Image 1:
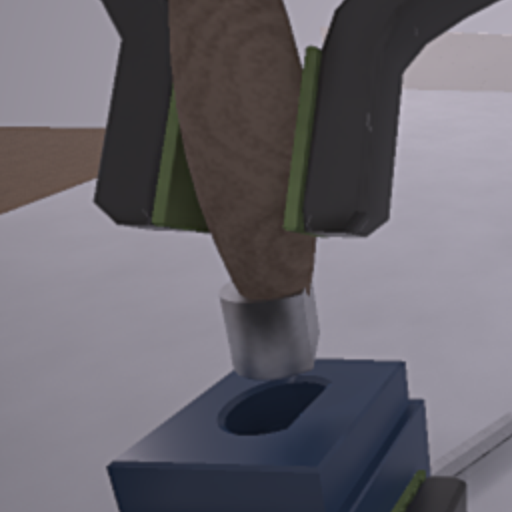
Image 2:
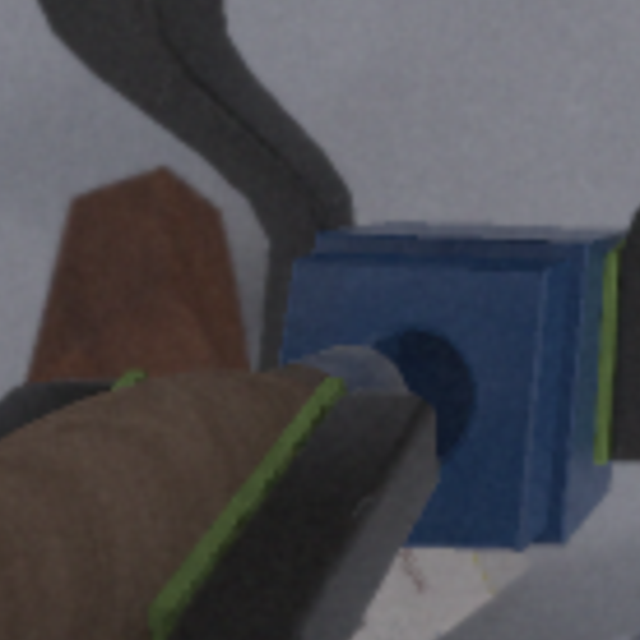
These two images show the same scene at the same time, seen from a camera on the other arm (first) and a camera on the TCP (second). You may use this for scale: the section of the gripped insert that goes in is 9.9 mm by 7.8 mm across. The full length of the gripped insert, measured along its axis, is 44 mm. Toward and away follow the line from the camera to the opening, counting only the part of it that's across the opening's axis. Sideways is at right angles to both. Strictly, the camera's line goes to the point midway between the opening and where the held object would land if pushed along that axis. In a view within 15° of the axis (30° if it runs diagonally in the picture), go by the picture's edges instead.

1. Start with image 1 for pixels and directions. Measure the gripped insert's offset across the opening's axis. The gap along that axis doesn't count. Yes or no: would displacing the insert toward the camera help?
No
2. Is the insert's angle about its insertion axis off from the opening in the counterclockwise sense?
Yes.
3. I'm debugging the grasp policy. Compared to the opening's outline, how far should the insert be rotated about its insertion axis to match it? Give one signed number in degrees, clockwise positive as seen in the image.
25°
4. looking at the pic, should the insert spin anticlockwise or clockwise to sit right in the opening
clockwise
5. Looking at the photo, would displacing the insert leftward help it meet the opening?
Yes
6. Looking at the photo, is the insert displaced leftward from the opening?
No
